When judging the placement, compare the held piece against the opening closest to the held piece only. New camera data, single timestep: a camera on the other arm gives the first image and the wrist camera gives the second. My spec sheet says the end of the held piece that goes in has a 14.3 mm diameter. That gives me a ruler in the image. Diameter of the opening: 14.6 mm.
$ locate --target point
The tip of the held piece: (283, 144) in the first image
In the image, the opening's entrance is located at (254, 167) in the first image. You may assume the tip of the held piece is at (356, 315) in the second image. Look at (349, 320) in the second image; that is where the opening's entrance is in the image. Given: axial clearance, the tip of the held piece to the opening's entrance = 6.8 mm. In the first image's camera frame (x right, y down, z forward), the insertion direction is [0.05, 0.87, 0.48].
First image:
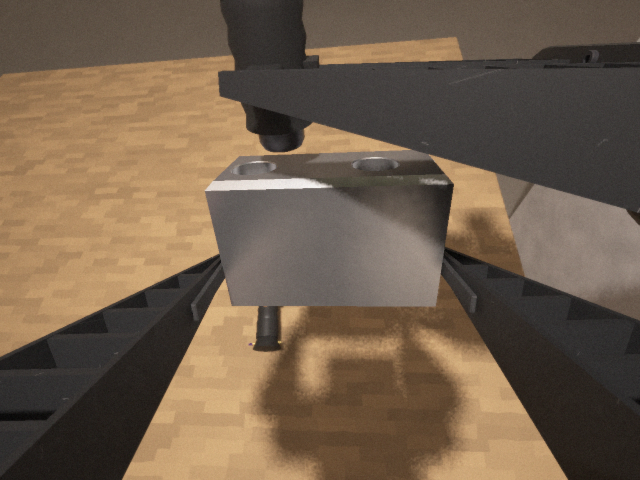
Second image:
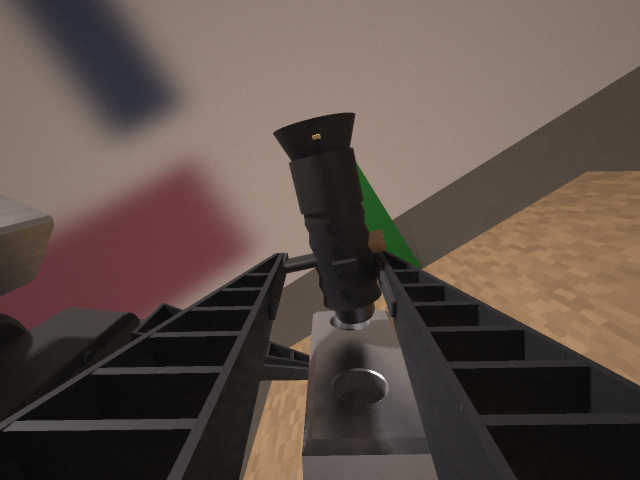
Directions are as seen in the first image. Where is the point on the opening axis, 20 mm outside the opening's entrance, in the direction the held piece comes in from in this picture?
(244, 101)
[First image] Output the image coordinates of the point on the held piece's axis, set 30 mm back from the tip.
(266, 34)
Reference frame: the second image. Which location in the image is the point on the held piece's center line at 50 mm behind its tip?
(325, 176)
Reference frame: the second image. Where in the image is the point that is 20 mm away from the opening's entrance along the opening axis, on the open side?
(348, 271)
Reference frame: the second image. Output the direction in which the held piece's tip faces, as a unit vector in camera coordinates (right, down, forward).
[0.22, 0.96, 0.20]
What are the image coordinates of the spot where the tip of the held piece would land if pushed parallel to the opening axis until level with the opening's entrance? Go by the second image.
(356, 333)
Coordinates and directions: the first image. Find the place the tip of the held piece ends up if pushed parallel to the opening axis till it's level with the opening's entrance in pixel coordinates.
(285, 165)
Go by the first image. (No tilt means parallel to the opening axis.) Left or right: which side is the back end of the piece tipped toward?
Left
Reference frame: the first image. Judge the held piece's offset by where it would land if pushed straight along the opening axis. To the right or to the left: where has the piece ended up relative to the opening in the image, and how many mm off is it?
To the right, 10.1 mm
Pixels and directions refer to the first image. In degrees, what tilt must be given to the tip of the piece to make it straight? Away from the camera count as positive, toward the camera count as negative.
-11°
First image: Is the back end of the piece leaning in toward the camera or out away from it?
toward
